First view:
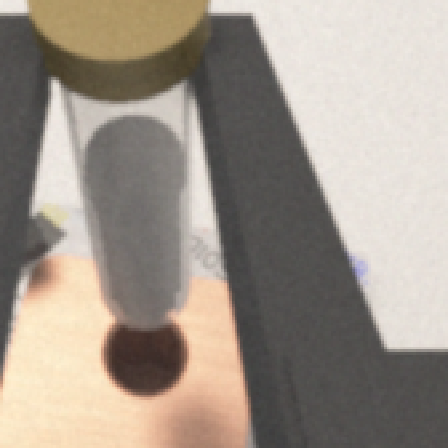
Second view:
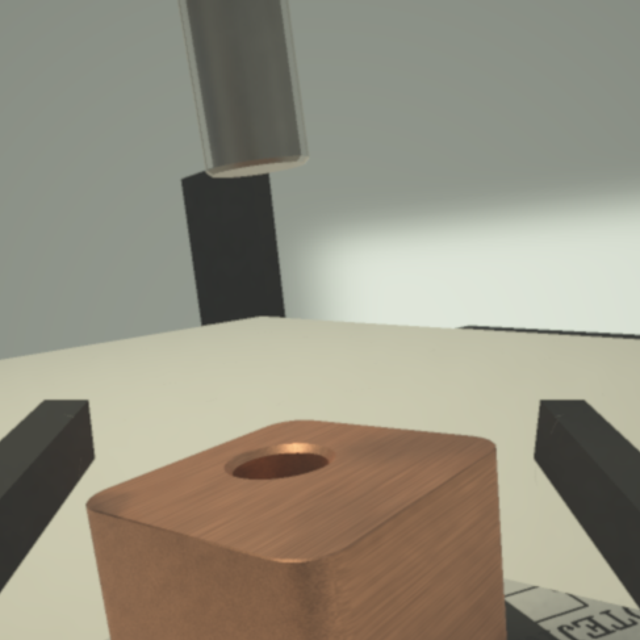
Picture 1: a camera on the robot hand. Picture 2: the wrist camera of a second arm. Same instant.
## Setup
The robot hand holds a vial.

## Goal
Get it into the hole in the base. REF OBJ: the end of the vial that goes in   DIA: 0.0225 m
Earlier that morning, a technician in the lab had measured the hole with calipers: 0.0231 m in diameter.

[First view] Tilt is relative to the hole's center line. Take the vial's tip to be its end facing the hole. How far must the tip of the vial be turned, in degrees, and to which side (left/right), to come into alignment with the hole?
2 degrees, left
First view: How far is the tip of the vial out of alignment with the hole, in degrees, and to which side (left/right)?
2 degrees, right
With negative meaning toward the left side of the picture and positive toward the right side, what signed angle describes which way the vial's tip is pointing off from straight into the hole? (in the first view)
+2°
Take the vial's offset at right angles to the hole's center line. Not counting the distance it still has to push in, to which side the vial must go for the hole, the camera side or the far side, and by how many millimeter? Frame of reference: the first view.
To the far side, 3.3 mm.
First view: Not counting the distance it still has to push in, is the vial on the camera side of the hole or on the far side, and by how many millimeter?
On the camera side, 3.3 mm.
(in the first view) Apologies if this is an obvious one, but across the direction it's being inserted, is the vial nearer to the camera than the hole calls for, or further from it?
nearer
